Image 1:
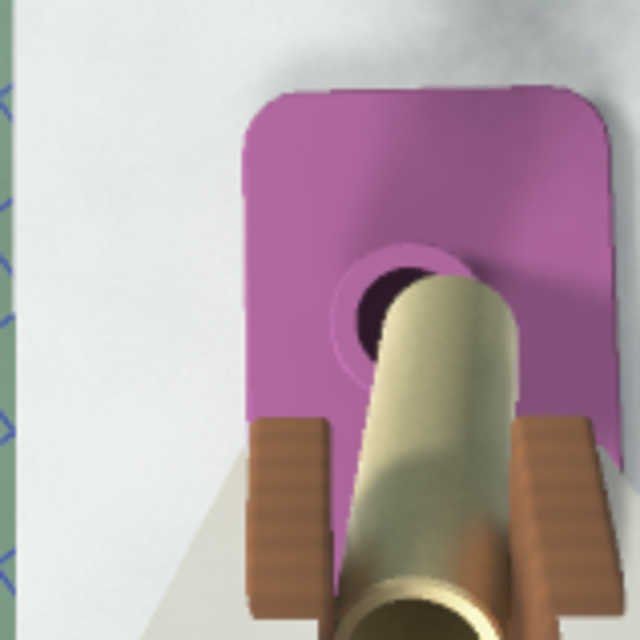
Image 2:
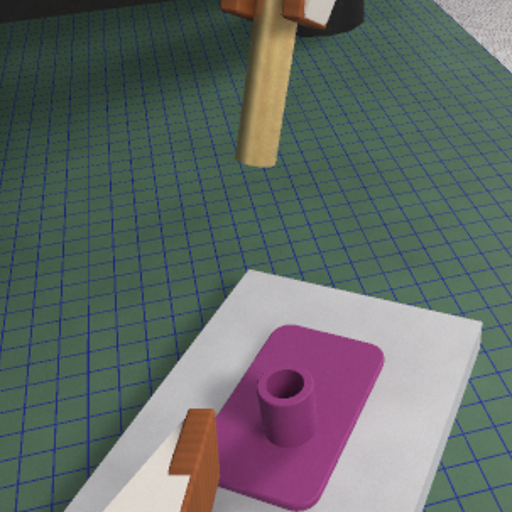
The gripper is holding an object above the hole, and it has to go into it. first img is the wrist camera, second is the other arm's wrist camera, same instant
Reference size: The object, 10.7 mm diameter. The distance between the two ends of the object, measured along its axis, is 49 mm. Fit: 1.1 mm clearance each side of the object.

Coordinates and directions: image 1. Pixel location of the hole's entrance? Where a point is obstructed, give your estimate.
(410,322)
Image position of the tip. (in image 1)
(450,338)
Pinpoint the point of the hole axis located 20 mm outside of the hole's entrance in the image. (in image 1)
(417,326)
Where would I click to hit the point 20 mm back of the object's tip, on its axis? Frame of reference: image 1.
(438,447)
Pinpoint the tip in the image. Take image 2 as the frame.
(255,160)
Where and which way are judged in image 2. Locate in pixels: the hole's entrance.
(285,383)
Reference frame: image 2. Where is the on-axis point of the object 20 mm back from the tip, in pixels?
(266,84)
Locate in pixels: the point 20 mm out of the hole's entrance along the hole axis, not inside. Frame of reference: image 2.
(279,340)
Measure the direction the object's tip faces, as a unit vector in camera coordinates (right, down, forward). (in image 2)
[-0.18, 0.91, 0.36]
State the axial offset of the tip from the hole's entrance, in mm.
85.8
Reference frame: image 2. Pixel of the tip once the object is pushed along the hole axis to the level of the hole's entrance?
(284,385)
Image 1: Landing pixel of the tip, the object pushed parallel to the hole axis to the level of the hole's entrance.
(410,316)
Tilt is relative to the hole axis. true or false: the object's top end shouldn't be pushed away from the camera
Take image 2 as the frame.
true
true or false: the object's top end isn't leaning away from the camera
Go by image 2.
false
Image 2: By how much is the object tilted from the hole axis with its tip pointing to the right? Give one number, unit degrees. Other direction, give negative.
-15
